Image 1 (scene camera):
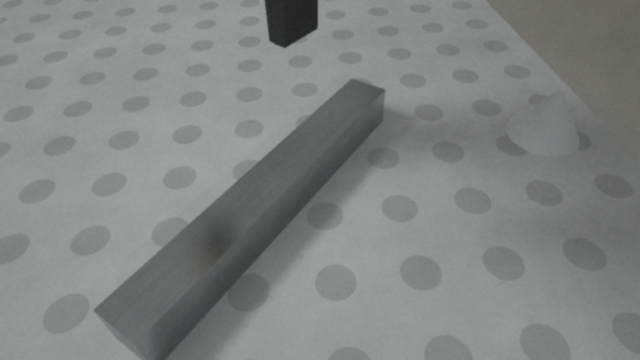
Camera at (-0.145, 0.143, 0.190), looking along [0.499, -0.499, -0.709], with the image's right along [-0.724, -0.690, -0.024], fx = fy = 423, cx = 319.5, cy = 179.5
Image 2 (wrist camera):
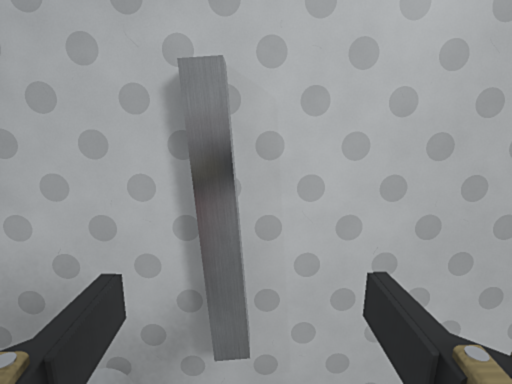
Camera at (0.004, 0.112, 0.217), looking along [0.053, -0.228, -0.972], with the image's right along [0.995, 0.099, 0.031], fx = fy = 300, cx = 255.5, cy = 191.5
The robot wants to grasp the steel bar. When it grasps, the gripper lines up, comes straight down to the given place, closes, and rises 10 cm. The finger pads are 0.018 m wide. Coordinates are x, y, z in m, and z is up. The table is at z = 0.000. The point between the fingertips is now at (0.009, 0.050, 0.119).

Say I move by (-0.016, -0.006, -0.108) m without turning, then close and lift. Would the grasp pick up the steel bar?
Yes.

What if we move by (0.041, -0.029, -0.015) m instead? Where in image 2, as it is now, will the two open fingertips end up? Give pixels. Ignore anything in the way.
(234, 341) and (429, 338)

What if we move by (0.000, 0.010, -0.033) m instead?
(152, 236) and (340, 236)
